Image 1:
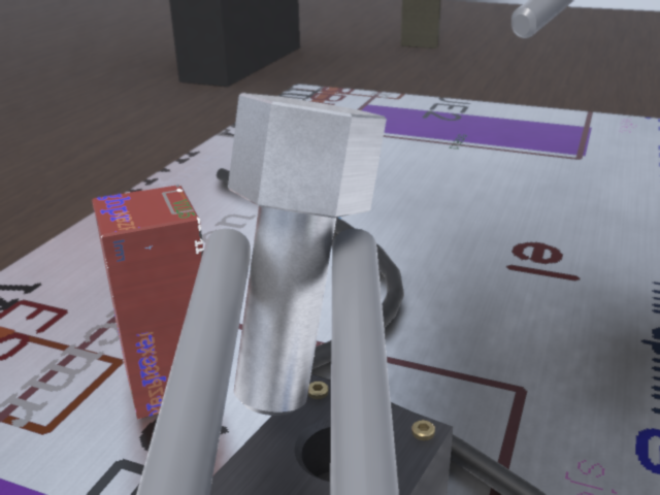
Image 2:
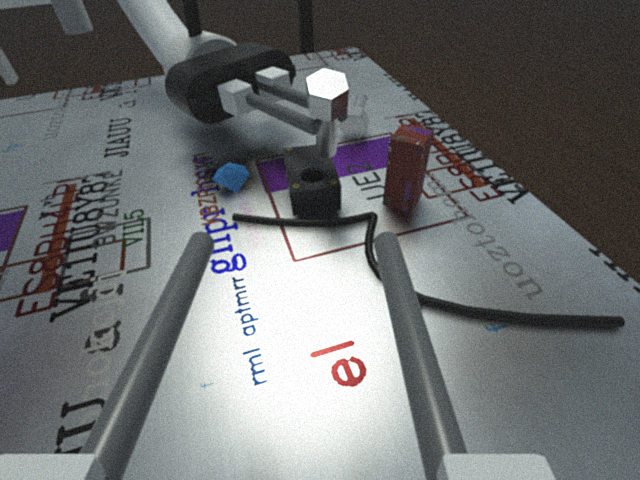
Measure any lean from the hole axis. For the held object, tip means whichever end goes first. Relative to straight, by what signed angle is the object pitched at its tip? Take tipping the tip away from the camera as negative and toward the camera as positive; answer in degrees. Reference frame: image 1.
+14°
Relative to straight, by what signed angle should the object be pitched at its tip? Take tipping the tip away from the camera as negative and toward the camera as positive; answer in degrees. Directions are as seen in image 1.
-14°
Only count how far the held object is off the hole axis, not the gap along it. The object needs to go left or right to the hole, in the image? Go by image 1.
Right
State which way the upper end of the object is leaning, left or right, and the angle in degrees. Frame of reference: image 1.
Right, 11 degrees
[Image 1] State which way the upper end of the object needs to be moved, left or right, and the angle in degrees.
Left, 11 degrees
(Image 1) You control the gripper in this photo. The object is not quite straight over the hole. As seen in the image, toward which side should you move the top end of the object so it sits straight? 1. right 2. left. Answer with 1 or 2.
2
